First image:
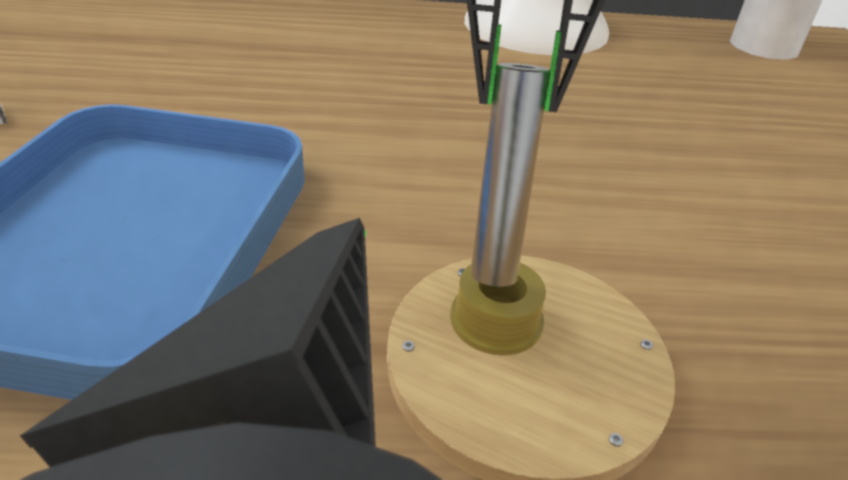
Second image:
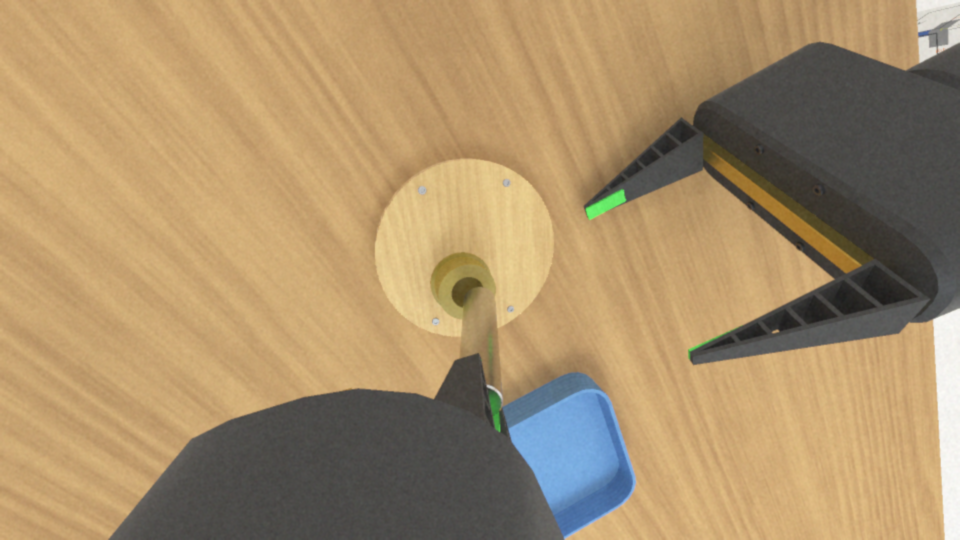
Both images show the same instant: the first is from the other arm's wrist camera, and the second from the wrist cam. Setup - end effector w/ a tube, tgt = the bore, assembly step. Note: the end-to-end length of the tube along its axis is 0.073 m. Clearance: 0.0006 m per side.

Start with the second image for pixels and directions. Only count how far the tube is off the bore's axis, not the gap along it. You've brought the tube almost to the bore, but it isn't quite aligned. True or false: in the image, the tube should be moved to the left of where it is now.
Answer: True
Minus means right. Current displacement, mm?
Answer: -4.7 mm
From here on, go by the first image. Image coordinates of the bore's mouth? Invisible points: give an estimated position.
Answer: (502, 285)
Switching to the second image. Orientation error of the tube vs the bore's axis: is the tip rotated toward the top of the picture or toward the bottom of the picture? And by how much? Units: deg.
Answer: up, 7°
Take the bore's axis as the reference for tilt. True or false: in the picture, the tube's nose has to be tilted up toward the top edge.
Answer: False
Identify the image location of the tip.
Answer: (479, 301)
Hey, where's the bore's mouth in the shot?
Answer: (467, 292)
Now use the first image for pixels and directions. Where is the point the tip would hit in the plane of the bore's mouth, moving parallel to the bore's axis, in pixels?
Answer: (491, 290)
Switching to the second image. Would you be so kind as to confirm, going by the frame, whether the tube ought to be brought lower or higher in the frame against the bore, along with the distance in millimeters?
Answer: Higher, 2.4 mm
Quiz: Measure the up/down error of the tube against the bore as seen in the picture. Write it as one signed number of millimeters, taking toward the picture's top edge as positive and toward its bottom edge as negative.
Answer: -2.4 mm
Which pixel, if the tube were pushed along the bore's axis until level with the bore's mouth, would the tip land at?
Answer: (476, 296)
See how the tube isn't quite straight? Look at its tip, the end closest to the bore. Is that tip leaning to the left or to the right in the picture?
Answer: Right
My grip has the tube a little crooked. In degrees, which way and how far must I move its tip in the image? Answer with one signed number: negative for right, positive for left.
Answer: 15°
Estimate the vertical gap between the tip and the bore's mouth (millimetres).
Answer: 7.4 mm
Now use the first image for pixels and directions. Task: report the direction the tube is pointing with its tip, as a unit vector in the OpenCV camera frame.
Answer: [-0.09, 0.92, 0.37]
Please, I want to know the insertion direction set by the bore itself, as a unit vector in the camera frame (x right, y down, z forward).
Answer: [-0.07, 0.78, 0.62]
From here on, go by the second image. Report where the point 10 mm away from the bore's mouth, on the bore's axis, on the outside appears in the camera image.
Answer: (472, 299)
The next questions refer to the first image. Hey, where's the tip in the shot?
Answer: (493, 275)
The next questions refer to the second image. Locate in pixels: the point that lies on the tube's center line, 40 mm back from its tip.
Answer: (479, 347)
